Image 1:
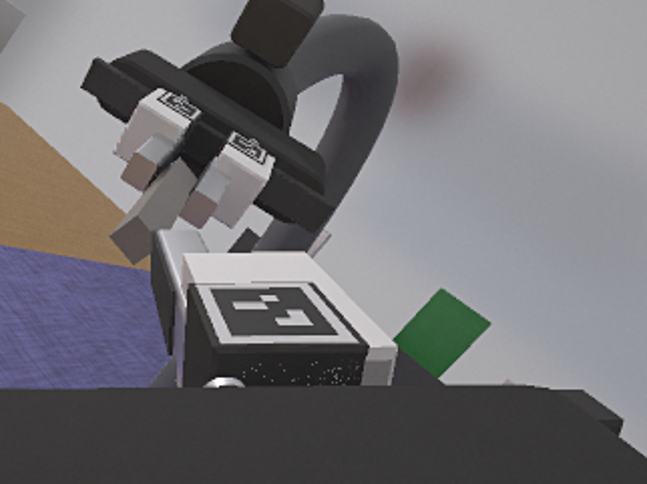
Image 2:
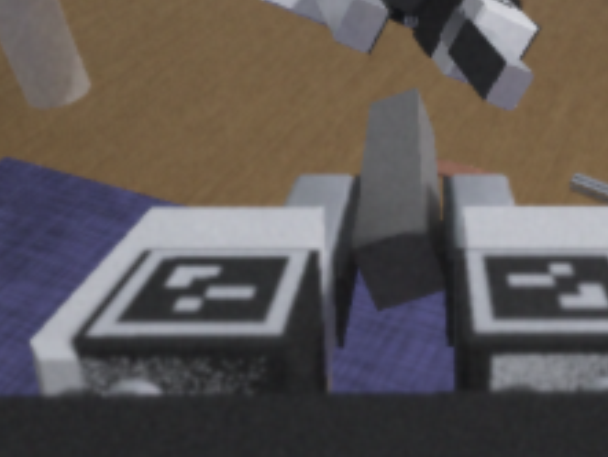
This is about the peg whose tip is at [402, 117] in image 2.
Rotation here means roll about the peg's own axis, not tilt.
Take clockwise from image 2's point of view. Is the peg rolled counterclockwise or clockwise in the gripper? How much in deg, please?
Counterclockwise, 19°

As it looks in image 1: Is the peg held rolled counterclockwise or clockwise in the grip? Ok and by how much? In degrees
Clockwise, 19°

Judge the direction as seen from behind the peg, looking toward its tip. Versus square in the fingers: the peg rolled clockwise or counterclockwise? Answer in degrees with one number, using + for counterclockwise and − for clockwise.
19

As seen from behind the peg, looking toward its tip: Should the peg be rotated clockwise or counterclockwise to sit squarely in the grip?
Clockwise
